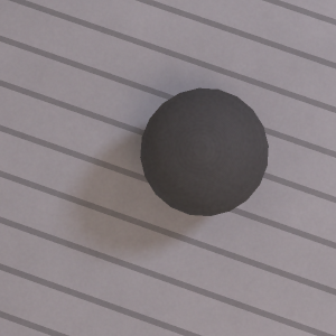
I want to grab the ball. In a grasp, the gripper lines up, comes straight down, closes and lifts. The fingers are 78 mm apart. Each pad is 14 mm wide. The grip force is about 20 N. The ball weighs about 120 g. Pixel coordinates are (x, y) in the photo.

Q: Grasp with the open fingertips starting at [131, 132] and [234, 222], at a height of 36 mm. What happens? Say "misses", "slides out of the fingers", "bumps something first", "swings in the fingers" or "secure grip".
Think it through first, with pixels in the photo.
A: Way in: clear.
The fingers overlap it by 34 mm from their tips.
Width at the pads: 68 mm
Once gripped, the pads press on it about 20° from head-on.
Weight: about 120 g
Center of mass: [204, 151], 19 mm horizontally from the middle of where it's gripped
The pads can hold that.
Answer: secure grip
